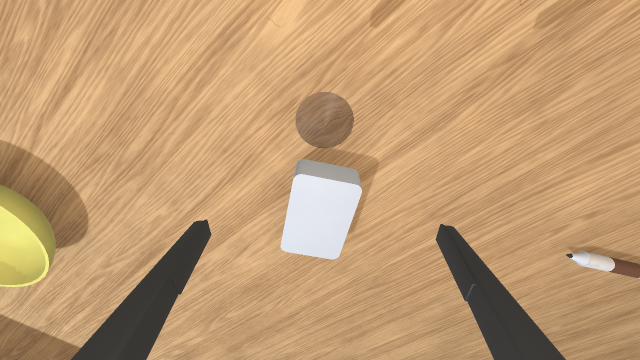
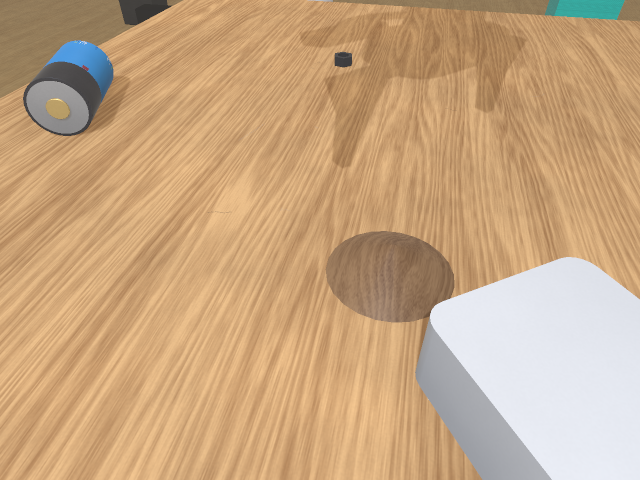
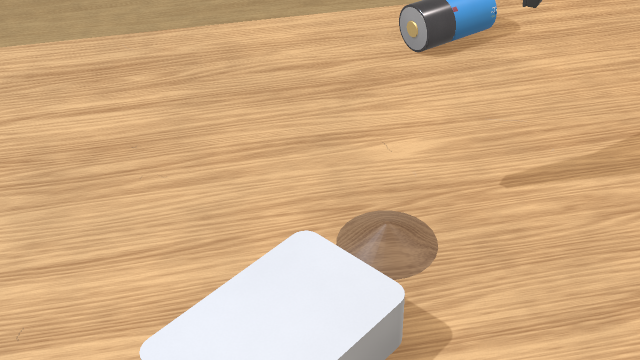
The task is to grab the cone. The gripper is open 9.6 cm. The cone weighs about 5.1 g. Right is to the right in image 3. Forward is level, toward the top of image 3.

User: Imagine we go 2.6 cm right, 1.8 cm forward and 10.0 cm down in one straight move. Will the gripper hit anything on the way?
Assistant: No.
